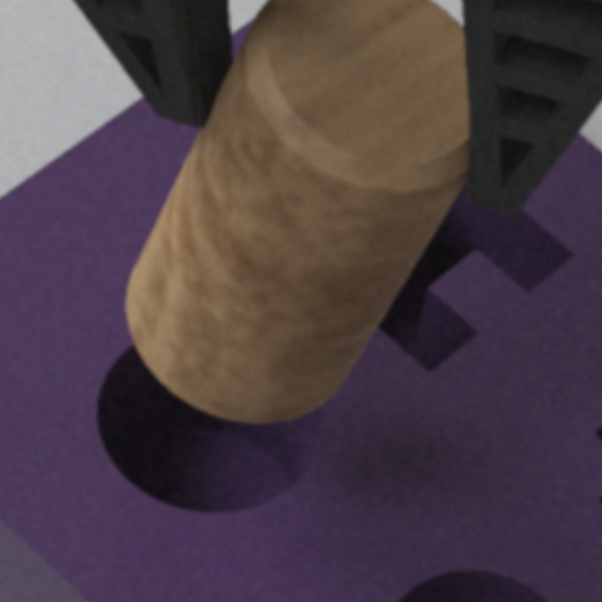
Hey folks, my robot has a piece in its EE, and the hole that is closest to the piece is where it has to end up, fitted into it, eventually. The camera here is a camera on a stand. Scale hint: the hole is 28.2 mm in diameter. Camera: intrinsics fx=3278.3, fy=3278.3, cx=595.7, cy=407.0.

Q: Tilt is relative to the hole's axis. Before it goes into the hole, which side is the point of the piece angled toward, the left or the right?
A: It's angled toward the left.
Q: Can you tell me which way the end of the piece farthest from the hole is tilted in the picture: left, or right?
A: Right
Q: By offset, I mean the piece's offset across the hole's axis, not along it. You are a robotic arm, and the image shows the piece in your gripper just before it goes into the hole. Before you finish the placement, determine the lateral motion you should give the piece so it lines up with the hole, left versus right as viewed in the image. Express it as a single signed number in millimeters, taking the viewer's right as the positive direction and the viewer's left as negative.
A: -1.8 mm
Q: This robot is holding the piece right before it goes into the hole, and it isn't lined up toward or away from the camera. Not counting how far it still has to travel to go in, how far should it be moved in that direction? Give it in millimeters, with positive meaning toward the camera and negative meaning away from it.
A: -2.6 mm
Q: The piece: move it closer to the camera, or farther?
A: Farther
